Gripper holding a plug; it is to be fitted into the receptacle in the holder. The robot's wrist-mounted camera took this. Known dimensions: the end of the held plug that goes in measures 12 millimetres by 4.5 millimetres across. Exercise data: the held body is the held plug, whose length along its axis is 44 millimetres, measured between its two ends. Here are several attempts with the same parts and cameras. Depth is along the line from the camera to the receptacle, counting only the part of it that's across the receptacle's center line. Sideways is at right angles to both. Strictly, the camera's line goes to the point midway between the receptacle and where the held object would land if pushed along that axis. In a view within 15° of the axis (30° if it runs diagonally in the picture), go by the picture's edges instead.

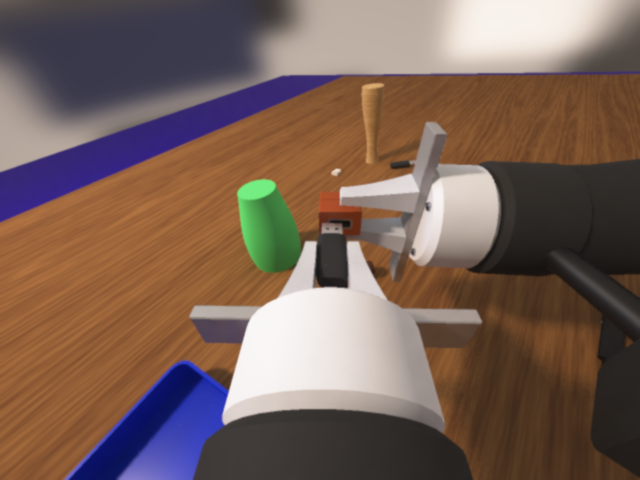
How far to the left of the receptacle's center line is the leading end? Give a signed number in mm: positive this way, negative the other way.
5

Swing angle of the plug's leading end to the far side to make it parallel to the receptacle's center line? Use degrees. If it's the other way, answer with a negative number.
0
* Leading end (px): (331, 225)
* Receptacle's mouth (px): (339, 224)
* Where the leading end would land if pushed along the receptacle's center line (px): (331, 222)

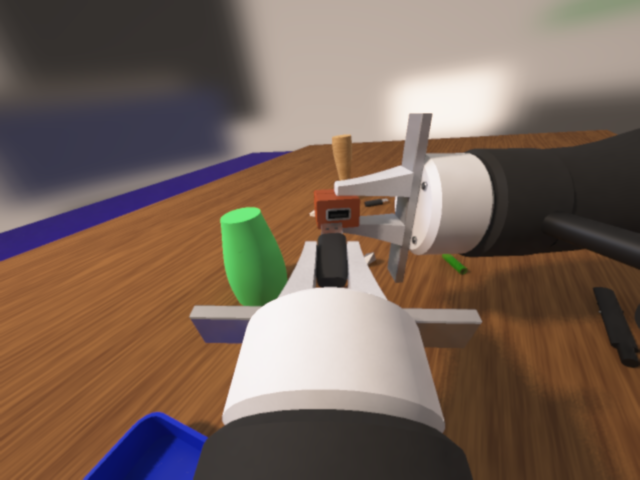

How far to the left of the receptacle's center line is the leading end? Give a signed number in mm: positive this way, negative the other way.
6

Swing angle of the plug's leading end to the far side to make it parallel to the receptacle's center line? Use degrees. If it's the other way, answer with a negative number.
11
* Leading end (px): (332, 225)
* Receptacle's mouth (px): (338, 214)
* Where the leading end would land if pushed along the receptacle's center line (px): (331, 224)

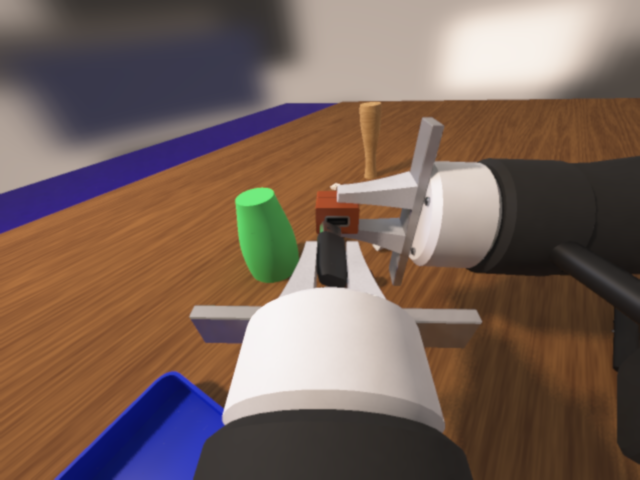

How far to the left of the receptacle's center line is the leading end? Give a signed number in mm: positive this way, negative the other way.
4

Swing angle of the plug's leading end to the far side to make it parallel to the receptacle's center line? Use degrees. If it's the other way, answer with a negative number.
3
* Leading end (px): (330, 226)
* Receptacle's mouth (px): (337, 221)
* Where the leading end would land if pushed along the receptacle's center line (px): (330, 225)

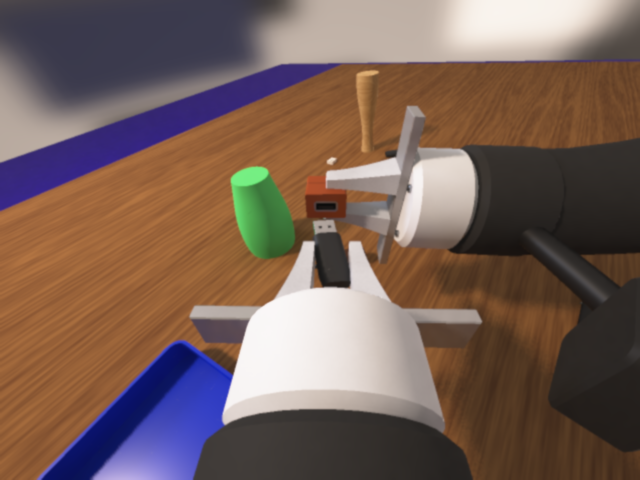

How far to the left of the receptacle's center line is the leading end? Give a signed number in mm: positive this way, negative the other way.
1

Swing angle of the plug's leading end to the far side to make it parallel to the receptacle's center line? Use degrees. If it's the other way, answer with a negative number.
5
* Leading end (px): (323, 222)
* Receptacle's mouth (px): (326, 206)
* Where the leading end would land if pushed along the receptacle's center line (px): (323, 207)

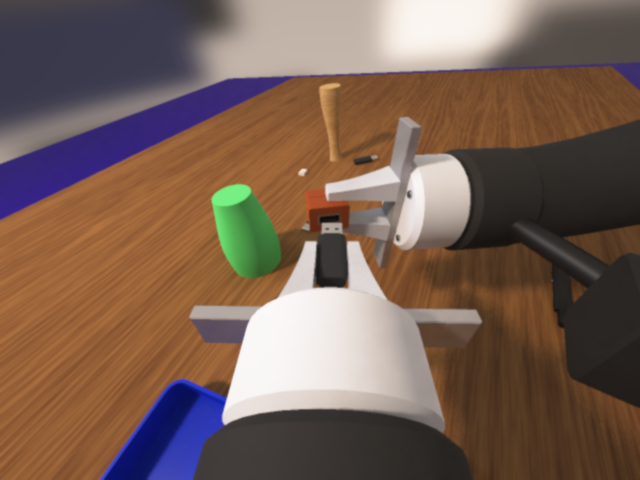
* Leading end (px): (332, 225)
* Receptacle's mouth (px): (329, 219)
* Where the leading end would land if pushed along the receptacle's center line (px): (328, 215)
